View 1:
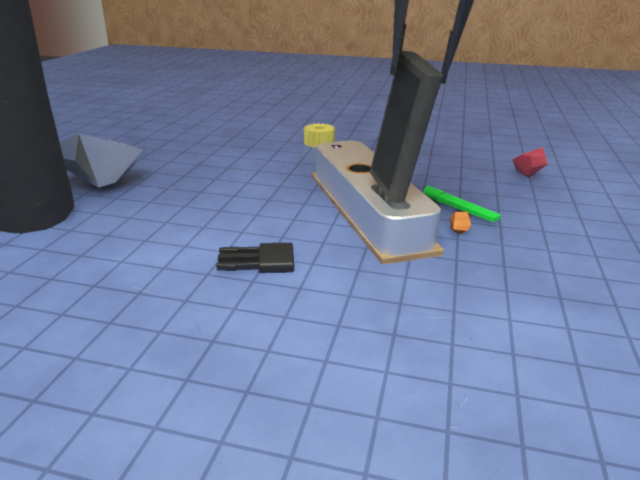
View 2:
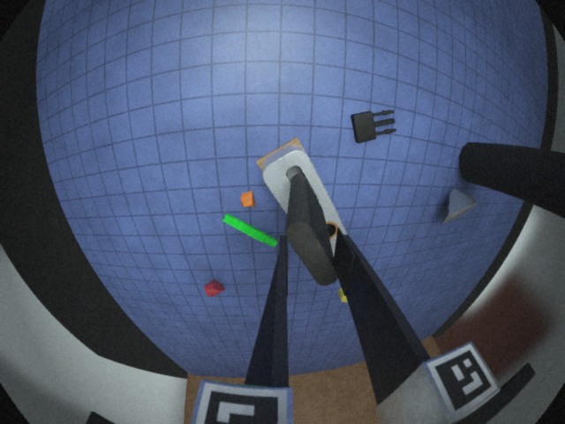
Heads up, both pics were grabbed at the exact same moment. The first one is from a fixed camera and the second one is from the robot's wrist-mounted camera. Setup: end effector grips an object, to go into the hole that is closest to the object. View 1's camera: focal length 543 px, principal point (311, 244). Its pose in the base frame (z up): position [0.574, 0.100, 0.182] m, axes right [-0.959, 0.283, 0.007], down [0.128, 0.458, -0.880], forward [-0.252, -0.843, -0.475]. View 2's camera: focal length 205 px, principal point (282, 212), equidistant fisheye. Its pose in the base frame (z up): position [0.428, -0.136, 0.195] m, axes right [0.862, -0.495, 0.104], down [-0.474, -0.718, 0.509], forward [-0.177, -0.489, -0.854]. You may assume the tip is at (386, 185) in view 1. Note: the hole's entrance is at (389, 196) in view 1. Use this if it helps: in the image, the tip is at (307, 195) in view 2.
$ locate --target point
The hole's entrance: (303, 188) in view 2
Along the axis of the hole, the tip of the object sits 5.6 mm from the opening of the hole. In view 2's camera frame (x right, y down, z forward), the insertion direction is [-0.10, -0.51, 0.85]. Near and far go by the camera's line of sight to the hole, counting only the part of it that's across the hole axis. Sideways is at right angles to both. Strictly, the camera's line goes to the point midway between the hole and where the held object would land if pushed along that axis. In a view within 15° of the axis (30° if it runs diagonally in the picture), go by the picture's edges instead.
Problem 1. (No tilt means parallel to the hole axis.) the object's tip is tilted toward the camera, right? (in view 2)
no
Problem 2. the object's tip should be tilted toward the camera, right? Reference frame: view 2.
yes
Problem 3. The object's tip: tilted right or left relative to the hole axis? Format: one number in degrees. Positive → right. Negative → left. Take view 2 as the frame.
6.9
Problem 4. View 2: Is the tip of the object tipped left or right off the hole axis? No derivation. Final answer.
right
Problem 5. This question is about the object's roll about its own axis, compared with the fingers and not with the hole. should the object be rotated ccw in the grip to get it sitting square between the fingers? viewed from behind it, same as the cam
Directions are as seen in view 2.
no
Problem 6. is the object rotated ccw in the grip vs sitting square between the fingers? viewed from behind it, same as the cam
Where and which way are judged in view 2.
yes
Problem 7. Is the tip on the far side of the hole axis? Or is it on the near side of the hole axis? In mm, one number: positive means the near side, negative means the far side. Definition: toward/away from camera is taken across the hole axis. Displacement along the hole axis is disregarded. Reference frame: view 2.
-6
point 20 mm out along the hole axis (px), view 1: (392, 169)
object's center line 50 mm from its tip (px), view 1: (405, 119)
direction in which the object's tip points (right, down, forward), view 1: [-0.16, 0.80, 0.58]
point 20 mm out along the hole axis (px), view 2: (307, 198)
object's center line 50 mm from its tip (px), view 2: (310, 223)
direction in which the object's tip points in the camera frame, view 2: [0.07, -0.43, 0.90]
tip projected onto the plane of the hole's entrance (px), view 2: (306, 193)
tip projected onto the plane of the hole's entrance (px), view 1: (386, 193)
